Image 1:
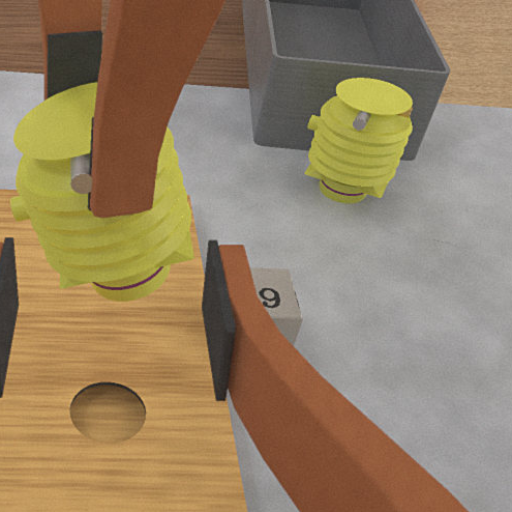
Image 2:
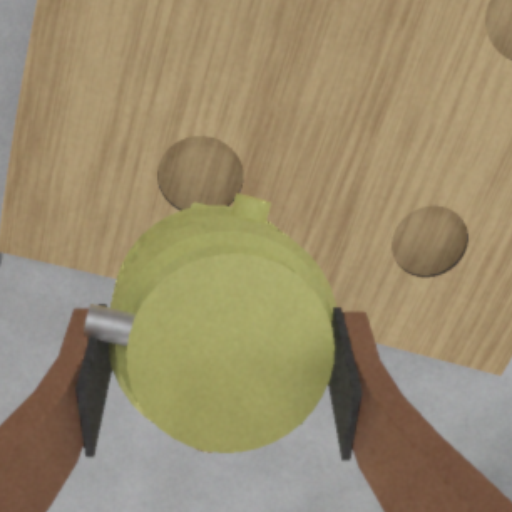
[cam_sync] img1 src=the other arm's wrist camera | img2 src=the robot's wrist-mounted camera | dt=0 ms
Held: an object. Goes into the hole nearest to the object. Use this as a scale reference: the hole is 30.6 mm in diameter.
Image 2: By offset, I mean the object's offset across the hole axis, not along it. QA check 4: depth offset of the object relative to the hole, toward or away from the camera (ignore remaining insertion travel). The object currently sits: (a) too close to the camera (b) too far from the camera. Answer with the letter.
b
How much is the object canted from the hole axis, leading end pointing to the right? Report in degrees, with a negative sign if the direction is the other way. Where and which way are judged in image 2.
-5
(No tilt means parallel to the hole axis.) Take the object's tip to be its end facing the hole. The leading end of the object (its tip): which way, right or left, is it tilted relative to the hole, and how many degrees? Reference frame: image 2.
Left, 5°
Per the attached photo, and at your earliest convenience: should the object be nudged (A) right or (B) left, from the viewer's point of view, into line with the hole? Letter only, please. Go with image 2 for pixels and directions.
B
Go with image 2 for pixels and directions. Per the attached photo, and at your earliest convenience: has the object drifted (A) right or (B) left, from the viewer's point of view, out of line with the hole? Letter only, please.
A
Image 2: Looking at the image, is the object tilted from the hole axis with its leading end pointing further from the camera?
Yes
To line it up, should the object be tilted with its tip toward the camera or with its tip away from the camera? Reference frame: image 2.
Tilt it 18° with its tip toward the camera.
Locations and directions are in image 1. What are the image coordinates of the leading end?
(131, 274)
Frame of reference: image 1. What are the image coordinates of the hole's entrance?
(108, 411)
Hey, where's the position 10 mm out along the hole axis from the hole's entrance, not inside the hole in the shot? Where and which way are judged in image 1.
(109, 395)
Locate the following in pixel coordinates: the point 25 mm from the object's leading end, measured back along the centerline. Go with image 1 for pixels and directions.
(112, 216)
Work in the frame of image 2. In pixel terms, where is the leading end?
(206, 287)
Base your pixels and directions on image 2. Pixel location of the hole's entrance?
(200, 176)
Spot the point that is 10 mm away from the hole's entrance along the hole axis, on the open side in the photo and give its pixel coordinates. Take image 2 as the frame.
(199, 187)
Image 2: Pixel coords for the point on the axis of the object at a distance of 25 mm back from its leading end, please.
(215, 310)
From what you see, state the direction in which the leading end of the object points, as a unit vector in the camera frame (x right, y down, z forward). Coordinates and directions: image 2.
[-0.08, -0.32, 0.94]
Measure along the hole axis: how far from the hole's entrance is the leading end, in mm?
68.9 mm
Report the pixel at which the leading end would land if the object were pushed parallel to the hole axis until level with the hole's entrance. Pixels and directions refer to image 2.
(211, 190)
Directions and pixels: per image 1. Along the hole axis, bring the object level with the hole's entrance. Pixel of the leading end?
(117, 401)
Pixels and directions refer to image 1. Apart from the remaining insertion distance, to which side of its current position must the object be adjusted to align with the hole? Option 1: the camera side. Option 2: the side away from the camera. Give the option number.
1
